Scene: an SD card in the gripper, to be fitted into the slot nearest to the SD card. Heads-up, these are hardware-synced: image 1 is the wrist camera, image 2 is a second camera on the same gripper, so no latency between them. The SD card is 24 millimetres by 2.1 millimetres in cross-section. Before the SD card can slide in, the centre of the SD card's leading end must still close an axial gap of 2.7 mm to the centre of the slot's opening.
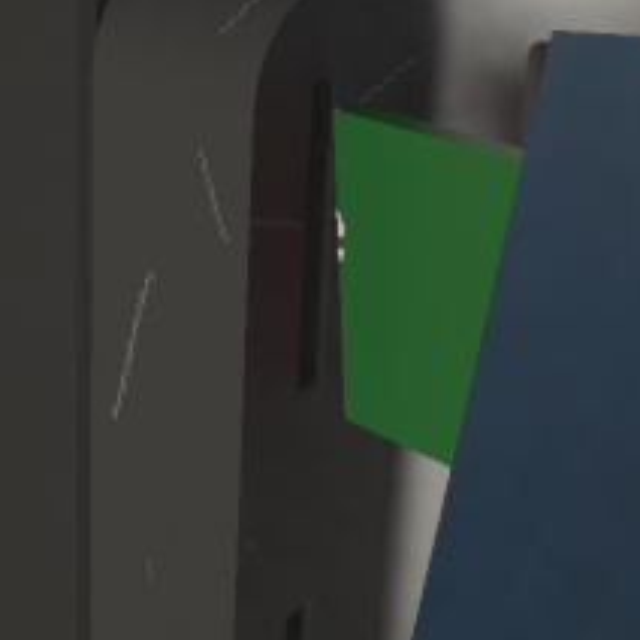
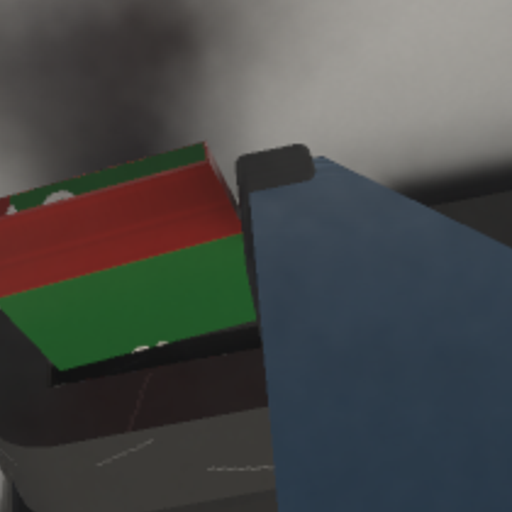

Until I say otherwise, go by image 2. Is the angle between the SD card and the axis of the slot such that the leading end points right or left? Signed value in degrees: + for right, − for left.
8
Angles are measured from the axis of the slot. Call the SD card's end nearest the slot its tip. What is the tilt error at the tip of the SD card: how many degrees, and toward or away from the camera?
14° away from the camera
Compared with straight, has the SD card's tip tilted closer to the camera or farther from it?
Farther from the camera.
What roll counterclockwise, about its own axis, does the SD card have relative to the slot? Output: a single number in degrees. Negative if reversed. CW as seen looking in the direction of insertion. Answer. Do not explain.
1
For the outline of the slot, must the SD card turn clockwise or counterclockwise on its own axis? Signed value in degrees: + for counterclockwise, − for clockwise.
-1
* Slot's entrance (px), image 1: (318, 240)
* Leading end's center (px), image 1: (348, 263)
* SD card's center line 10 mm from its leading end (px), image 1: (444, 299)
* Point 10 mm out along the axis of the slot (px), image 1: (434, 277)
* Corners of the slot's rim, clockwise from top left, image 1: (315, 87), (337, 78), (320, 381), (300, 395)
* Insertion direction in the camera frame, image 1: [-0.85, -0.22, 0.48]
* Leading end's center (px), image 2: (171, 332)
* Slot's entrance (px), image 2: (166, 350)
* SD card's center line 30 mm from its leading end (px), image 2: (75, 199)
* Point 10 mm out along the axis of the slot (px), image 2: (146, 289)
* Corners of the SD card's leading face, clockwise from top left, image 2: (59, 352), (283, 293), (287, 312), (61, 371)
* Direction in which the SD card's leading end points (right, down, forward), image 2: [0.26, 0.55, 0.79]
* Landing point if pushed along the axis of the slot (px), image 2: (176, 349)
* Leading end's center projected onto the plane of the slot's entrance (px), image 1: (317, 253)
